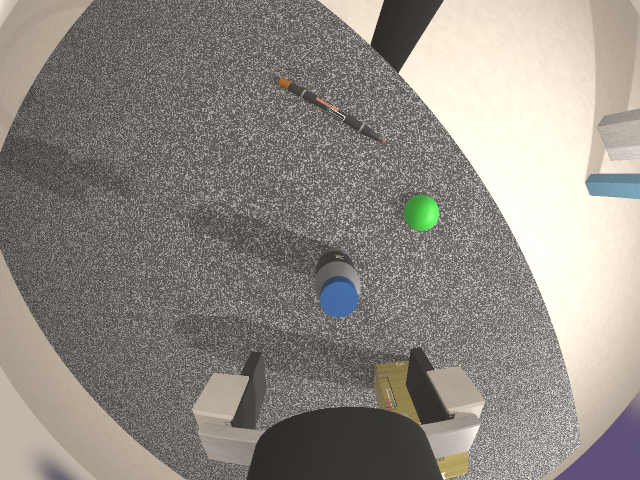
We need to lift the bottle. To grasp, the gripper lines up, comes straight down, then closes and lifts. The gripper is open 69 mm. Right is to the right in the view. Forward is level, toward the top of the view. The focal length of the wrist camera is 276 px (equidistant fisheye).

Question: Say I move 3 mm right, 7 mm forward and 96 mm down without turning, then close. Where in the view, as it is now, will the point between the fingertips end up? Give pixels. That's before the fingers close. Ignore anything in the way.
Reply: (335, 290)

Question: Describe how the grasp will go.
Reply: It's held firmly, and lifts cleanly.

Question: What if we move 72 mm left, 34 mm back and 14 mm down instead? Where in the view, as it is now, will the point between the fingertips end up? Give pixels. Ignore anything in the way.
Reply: (214, 393)

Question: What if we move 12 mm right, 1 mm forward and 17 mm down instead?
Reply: (358, 350)
